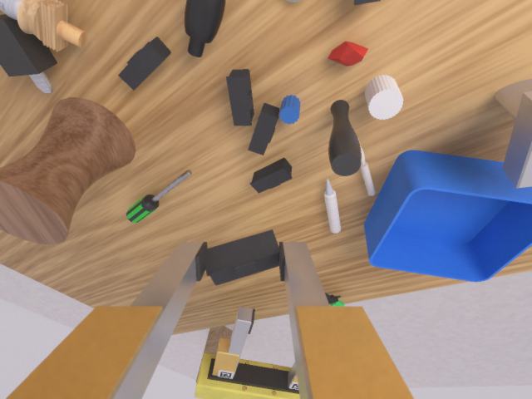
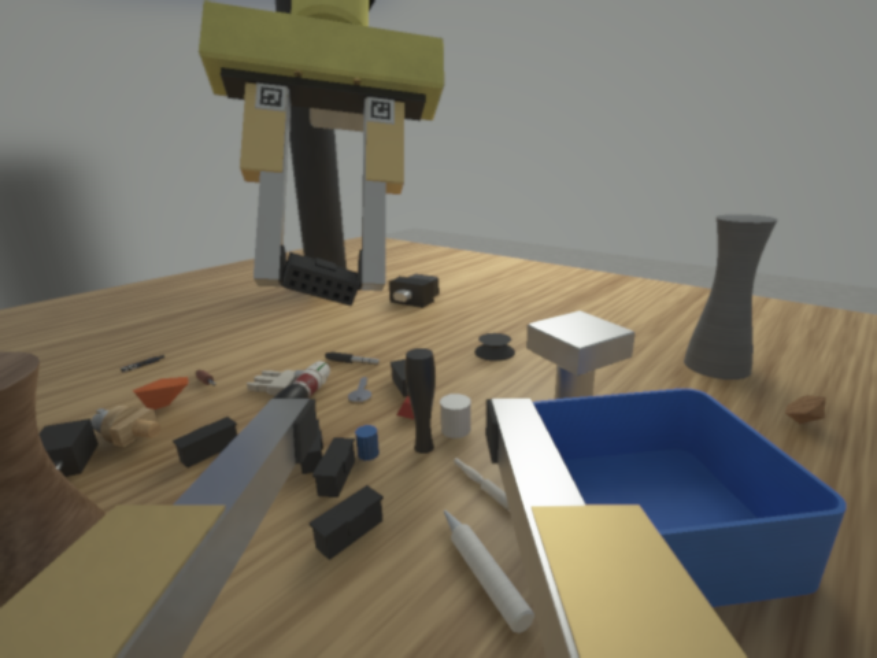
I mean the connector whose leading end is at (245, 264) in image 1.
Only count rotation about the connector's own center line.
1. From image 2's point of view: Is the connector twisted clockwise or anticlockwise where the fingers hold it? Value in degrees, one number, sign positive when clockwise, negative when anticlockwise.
17

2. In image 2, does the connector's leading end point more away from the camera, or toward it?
toward

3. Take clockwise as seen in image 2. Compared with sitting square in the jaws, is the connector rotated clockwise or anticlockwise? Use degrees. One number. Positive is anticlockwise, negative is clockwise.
-17

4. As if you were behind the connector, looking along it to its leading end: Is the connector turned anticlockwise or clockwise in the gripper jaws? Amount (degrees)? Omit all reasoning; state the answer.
anticlockwise, 17°
